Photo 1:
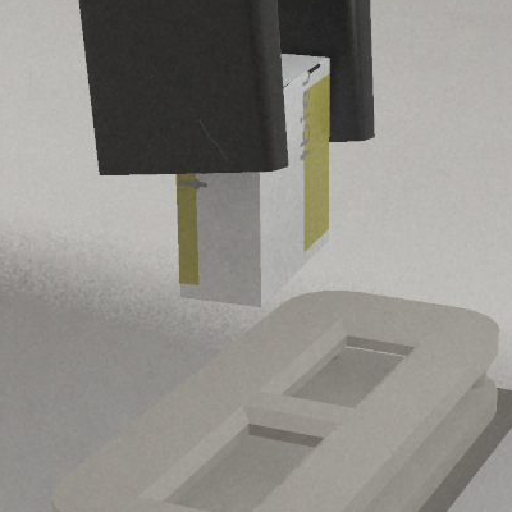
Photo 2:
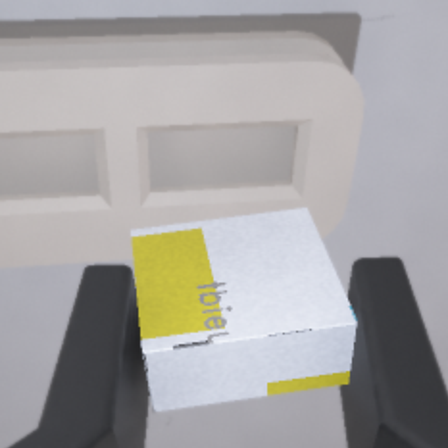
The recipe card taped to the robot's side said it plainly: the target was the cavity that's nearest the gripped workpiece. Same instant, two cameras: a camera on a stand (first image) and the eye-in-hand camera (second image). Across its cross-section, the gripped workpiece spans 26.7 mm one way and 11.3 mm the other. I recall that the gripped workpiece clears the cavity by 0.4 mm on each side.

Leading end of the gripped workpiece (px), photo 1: (257, 268)
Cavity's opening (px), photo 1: (244, 458)
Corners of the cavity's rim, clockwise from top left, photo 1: (158, 492), (248, 412), (324, 426), (240, 510)
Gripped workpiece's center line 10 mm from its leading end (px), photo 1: (256, 198)
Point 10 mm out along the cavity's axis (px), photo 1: (243, 392)
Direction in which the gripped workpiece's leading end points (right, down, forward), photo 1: [0.00, 0.93, 0.37]
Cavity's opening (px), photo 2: (224, 164)
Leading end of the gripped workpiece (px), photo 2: (221, 248)
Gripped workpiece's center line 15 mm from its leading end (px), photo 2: (237, 310)
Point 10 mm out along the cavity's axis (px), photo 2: (232, 192)
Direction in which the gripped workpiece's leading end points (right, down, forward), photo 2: [-0.14, -0.69, 0.71]
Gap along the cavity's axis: 27 mm
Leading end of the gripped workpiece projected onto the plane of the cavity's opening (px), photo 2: (199, 165)
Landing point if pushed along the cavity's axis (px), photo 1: (260, 445)
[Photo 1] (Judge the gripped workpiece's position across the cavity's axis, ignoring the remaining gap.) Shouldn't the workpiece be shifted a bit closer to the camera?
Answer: Yes
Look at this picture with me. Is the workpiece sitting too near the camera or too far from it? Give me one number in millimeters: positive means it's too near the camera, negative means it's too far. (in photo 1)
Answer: -4 mm
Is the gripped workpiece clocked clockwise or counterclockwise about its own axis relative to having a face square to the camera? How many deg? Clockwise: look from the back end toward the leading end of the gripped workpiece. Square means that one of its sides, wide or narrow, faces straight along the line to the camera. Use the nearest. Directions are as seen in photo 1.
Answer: 21° clockwise
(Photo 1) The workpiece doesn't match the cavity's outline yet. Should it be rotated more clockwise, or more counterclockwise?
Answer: It should be rotated more clockwise.
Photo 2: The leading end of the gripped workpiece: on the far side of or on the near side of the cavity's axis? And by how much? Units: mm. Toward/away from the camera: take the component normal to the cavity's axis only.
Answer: 1 mm to the near side
